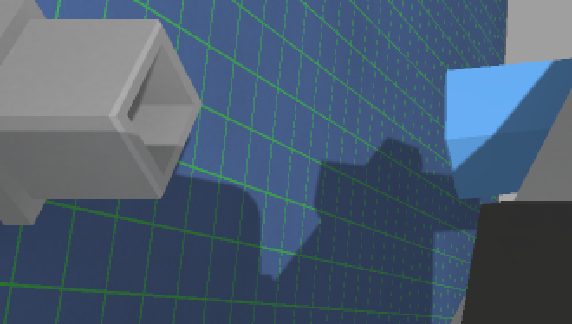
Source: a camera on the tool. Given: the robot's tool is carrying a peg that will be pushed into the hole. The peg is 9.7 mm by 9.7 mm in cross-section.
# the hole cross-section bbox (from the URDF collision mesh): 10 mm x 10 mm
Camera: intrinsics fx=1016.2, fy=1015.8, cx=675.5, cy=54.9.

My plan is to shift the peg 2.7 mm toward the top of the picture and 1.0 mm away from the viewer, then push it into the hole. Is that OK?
No. Swing the peg's tail end 6° toward the bottom of the picture and 6° toward the viewer, pivoting on its tip. Then make that move, and slide it straight in.

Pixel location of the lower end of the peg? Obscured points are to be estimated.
(451, 135)

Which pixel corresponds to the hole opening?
(162, 109)

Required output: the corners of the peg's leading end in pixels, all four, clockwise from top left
(444, 70), (458, 131), (457, 199), (443, 139)

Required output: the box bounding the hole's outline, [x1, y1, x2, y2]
[126, 43, 194, 175]

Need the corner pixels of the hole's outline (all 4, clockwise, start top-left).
(162, 43), (194, 104), (163, 175), (126, 114)

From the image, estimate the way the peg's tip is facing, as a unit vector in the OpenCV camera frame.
[-0.99, 0.10, -0.11]

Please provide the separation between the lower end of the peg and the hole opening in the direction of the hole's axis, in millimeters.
31.1
